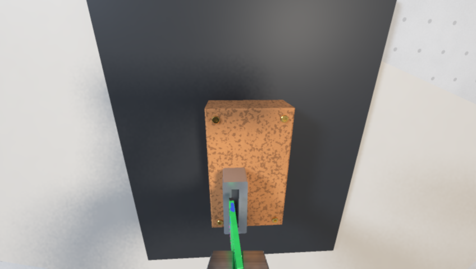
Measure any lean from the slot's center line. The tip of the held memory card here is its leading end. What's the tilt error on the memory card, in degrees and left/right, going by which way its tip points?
4° left
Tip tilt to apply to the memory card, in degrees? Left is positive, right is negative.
-4°
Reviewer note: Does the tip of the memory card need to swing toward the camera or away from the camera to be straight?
The tip needs to swing 6° away from the camera.
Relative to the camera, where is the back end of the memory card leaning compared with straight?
Away from the camera
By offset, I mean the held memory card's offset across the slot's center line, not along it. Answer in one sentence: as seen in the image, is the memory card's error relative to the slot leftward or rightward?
Its error is leftward.
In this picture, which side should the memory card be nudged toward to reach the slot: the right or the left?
It should be nudged toward the right.
